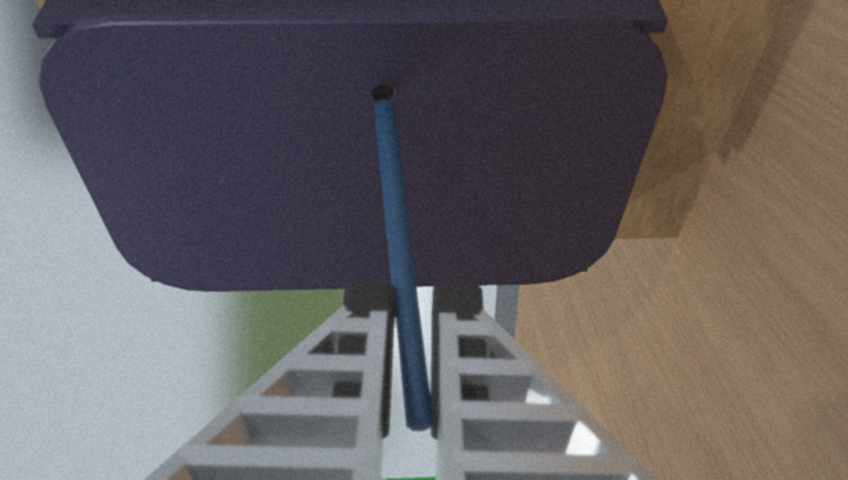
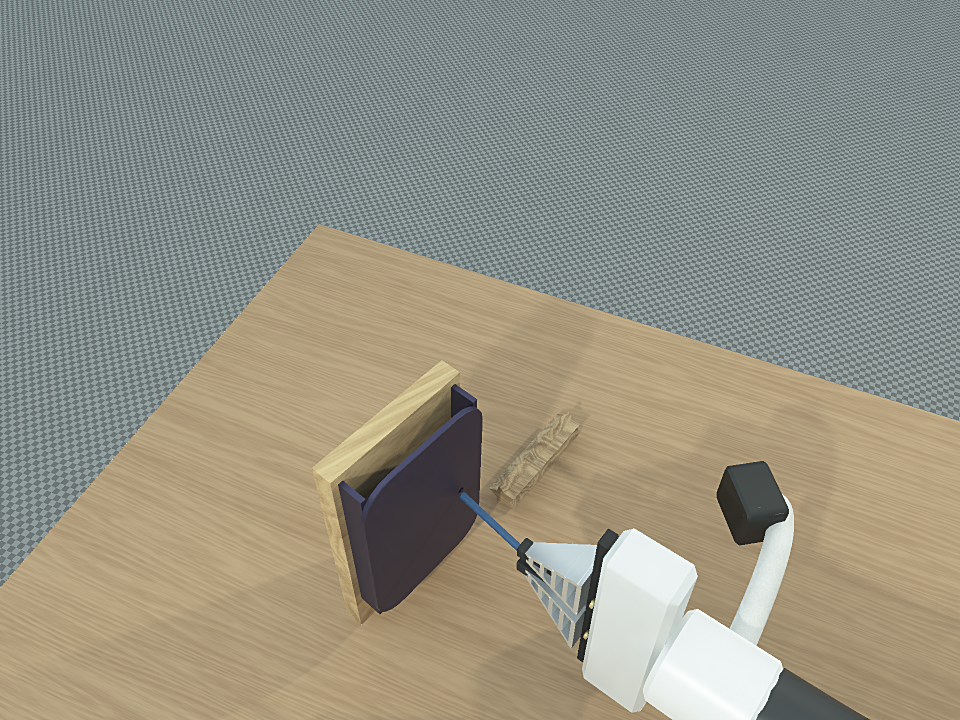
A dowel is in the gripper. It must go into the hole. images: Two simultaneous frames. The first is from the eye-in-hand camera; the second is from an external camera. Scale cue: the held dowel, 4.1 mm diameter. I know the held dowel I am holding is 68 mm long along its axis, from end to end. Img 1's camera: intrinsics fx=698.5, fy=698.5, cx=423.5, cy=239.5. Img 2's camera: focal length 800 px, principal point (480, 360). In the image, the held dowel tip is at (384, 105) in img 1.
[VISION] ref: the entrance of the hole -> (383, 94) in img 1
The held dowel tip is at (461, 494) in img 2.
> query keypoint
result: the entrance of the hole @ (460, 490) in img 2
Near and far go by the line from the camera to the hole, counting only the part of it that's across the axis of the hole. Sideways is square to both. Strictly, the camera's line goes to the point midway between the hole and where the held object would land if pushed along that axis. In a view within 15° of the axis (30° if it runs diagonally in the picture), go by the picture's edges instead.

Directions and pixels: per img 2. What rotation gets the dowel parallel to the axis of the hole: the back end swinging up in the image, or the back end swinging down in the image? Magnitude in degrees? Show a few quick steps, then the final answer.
Tip at (461, 494)
30 mm back along its center line: (501, 531)
If it were straight, that would be at (503, 526)
The difference has a component of 4.9 px down in the image
At about 1.9 px/mm, that's 4.9 / 1.9 = 2.6 mm
Its back end leans asin(2.6 / 30) = 5° that way, so its tip points up in the image
Answer: up, 5°
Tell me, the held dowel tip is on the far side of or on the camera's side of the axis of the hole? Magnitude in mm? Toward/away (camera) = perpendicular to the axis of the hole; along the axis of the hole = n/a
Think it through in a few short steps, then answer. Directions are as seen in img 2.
Img 2: tip at (461, 494), hole at (460, 490)
Img 1: tip at (384, 105), hole at (383, 94)
Let g be the gap along the axis, d the offset away from img 2's camera, and s the offset downward in img 2
s ≈ 1.4 mm
In img 2 it looks 1.5 mm out along the axis: 0.94 g + 0.35 d = 1.5
In img 1 it looks 0.1 mm across the axis (right is positive): 0.9 d + 0.44 s = 0.1
Solving: g = 1.8 mm, d = -0.6 mm
Answer: camera's side, 0.6 mm
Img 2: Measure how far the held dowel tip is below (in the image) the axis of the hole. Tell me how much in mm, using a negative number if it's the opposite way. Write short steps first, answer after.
Tip at (461, 494), hole at (460, 490)
Gap along the axis ≈ 1.8 mm
Pushed straight in, it lands at (459, 492)
Its miss has a component of 2.6 px down in the image
Scale that way ≈ 1.84 px/mm
Offset = 2.6 / 1.84 = 1.4 mm
Answer: +1.4
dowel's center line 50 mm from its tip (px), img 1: (408, 317)
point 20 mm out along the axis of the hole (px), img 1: (384, 162)
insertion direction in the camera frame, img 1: [-0.04, -0.76, 0.64]
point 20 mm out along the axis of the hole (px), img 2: (488, 512)
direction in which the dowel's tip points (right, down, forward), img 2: [-0.71, -0.58, 0.39]
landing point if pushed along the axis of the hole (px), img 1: (384, 100)
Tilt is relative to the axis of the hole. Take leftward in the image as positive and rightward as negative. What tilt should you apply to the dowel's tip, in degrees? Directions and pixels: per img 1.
-4°
